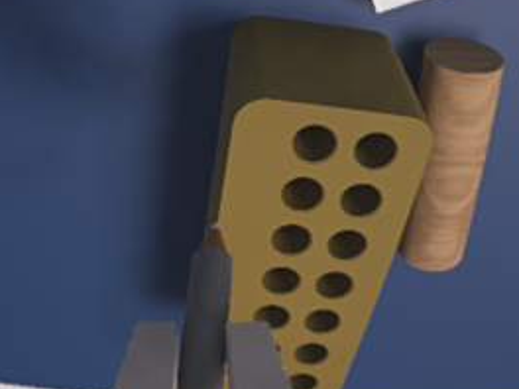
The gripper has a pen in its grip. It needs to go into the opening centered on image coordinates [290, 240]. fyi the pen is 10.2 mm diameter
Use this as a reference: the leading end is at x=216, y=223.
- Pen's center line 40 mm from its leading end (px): x=203, y=344
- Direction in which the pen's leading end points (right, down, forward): [0.08, -0.63, 0.77]
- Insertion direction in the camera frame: [0.04, -0.59, 0.81]
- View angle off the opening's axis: 41°
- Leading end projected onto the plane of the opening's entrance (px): x=217, y=198
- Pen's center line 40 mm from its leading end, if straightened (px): x=212, y=339
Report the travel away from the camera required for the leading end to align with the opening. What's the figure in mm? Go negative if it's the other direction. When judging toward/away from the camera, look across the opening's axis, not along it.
16.5
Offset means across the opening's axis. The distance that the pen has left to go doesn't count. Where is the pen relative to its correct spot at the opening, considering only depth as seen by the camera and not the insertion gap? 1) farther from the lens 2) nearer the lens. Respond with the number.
2
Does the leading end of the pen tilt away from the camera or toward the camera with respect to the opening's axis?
Toward
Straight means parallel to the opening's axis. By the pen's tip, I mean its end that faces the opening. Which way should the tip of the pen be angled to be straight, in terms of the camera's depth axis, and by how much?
Away from the camera, 3°
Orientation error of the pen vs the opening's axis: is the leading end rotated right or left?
Right
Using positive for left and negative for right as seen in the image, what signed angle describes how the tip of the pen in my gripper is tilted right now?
-3°
